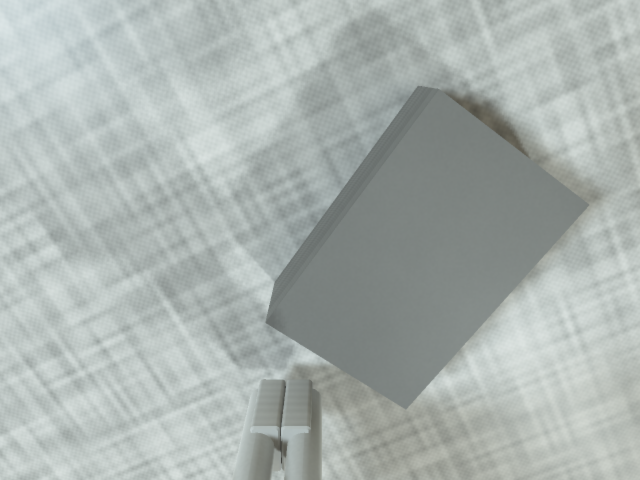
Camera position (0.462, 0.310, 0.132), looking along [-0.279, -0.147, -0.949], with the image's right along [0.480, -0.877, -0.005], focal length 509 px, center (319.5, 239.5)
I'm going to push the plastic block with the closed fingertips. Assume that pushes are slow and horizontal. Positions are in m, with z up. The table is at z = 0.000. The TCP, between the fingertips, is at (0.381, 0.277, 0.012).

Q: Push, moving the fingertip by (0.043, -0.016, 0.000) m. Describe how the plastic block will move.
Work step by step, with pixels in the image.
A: The push goes from (286, 399) to (416, 301).
In the image, it goes mostly right.
The center of mass is at (411, 248).
The push's line passes below the center of mass.
Pushing right, below the center of mass, turns it counterclockwise.
Answer: It slides, and turns counterclockwise by about 20° (seen from above).

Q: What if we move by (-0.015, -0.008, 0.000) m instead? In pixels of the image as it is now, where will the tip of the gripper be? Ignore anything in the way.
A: (288, 449)

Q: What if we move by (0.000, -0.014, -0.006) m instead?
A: (329, 405)

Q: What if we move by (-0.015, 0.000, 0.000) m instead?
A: (261, 440)
